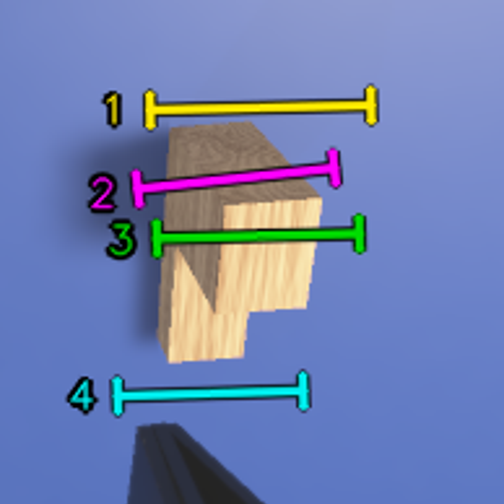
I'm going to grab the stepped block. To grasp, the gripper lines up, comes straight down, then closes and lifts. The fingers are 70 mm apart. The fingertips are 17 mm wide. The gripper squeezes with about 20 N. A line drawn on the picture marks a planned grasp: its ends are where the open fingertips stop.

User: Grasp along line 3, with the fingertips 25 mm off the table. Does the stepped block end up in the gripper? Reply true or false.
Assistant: true
